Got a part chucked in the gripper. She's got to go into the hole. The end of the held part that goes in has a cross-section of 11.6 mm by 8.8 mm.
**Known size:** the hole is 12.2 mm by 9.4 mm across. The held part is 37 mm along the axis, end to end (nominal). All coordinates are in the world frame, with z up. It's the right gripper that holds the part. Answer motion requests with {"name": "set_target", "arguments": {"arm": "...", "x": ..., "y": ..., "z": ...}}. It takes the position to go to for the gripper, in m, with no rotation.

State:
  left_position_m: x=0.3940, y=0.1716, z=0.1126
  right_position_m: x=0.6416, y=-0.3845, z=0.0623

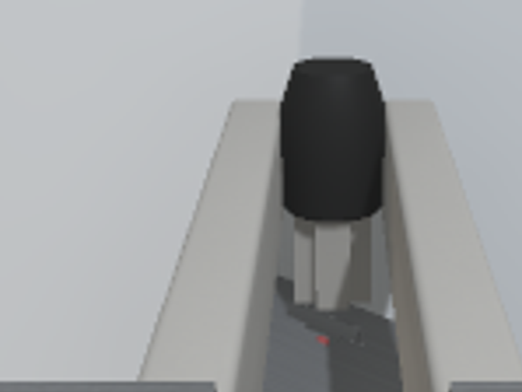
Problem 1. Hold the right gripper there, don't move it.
{"name": "set_target", "arguments": {"arm": "right", "x": 0.6416, "y": -0.3845, "z": 0.0623}}
